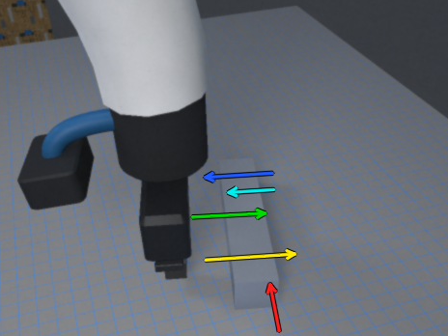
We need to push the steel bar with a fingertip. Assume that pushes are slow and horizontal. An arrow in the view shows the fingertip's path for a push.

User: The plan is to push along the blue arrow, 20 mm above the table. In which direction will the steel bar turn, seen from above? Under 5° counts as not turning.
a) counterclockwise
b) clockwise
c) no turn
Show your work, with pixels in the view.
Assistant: The push goes from (272, 173) to (205, 177).
In the view, it goes mostly left.
The center of mass is at (244, 225). Projected to the push's height, it's at (244, 220).
The push's line passes above the center of mass.
Pushing left, above the center of mass, turns it counterclockwise.
Answer: a
